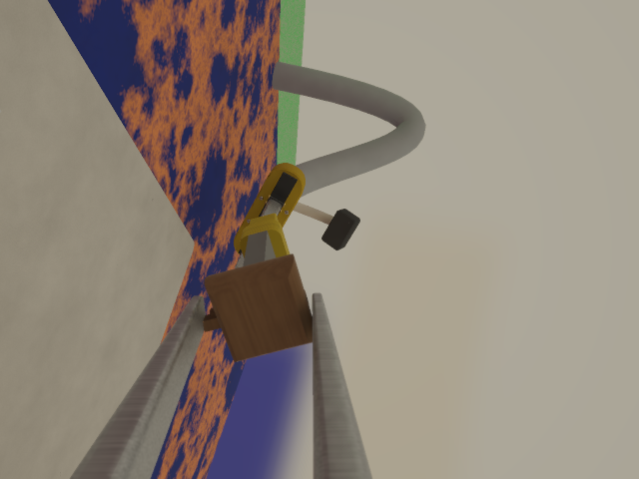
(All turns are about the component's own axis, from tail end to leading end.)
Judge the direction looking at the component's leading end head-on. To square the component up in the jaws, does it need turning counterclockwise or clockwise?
counterclockwise
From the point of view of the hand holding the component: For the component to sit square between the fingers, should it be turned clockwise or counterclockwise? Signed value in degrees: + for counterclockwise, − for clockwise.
-13.2
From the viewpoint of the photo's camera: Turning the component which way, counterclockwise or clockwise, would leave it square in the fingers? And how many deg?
clockwise, 13.2°
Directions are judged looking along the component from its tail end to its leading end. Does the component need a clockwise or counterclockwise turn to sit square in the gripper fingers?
clockwise
